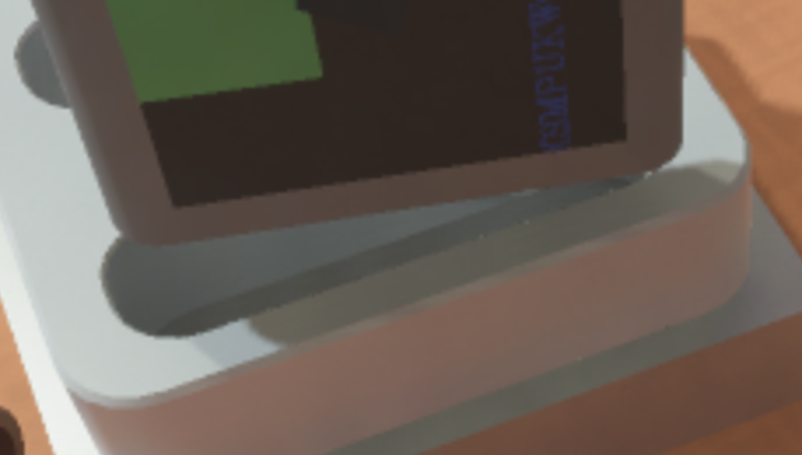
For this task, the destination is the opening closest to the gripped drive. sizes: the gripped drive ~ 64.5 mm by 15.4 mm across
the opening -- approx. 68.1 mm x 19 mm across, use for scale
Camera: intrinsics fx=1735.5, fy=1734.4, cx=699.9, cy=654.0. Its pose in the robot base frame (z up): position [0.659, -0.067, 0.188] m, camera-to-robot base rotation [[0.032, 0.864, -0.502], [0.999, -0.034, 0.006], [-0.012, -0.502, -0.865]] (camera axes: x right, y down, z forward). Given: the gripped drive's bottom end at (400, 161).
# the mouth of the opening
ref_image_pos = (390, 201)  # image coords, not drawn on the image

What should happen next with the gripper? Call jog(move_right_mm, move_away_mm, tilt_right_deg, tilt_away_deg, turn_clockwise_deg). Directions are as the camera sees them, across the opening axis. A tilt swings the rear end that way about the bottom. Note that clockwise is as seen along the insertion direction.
jog(-2.2, 4.0, -2, -2, -12)
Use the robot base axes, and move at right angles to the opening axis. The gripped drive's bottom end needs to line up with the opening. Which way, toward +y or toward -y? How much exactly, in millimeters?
-y, 2.9 mm
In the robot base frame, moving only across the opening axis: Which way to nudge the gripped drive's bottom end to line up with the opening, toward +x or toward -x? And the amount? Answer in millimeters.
-x, 3.4 mm
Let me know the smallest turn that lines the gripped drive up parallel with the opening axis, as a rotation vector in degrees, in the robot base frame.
[1, 2, 0]
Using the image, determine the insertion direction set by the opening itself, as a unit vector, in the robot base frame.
[0.00, 0.00, -1.00]
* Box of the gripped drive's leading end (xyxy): [108, 84, 682, 245]
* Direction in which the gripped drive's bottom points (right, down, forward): [-0.01, 0.54, 0.84]
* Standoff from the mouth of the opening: 9.5 mm
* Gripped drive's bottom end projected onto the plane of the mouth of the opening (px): (413, 222)
